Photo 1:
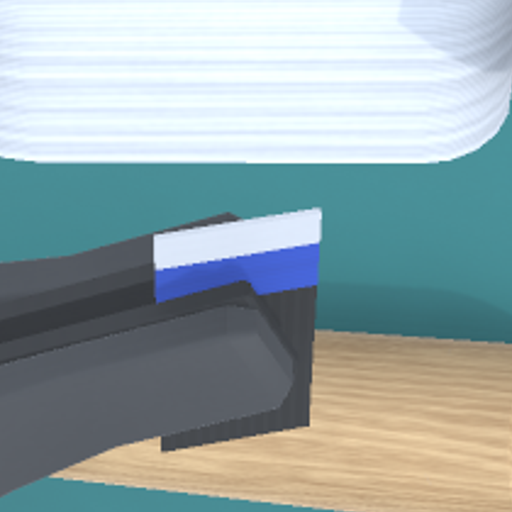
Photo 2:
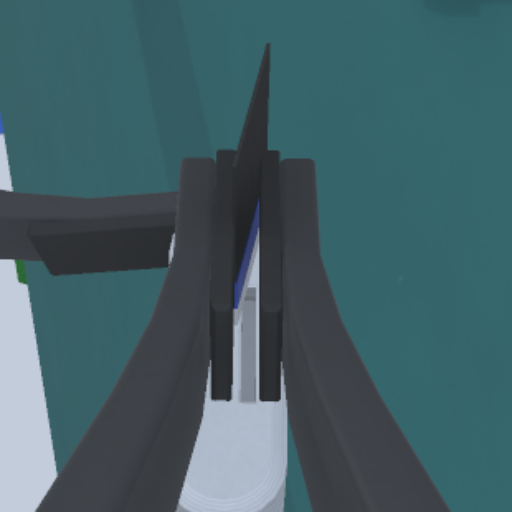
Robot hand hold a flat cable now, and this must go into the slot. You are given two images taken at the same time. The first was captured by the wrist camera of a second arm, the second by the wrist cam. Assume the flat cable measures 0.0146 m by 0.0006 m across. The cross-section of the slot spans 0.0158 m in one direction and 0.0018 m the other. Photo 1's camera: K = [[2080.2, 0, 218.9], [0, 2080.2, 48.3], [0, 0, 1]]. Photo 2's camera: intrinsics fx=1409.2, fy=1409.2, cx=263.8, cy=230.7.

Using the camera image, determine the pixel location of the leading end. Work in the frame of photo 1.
[237, 224]
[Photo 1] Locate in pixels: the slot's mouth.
[231, 78]
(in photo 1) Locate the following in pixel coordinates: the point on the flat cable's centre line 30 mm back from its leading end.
[235, 423]
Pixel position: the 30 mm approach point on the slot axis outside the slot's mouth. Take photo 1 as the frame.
[230, 309]
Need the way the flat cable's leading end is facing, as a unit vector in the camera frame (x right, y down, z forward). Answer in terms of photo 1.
[0.00, -0.70, -0.72]
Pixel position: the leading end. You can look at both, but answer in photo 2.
[249, 268]
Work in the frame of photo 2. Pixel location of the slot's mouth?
[248, 342]
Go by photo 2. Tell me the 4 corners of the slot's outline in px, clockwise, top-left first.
[241, 286], [256, 286], [255, 401], [240, 401]
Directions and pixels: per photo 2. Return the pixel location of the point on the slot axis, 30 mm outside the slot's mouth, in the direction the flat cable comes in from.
[250, 219]
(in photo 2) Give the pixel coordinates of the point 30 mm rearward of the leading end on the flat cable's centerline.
[251, 118]
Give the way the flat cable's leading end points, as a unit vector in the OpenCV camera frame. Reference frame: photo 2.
[-0.02, 0.50, 0.86]
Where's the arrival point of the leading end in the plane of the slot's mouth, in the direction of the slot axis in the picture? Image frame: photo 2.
[248, 338]
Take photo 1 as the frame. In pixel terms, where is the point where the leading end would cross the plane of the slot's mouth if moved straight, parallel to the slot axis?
[239, 79]
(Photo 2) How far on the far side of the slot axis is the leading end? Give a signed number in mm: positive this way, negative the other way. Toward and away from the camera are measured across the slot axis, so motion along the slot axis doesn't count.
0.6
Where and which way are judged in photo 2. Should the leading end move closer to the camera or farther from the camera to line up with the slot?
closer
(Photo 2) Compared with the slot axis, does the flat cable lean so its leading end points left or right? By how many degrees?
0 deg
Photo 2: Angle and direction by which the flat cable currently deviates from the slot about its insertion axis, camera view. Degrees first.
12° clockwise
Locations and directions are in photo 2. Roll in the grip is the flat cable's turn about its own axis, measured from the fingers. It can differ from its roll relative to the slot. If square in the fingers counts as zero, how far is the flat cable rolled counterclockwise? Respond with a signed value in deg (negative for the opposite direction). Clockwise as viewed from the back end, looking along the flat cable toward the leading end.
-12
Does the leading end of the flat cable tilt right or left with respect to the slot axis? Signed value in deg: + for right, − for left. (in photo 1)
0
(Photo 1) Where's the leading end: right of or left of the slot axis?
right
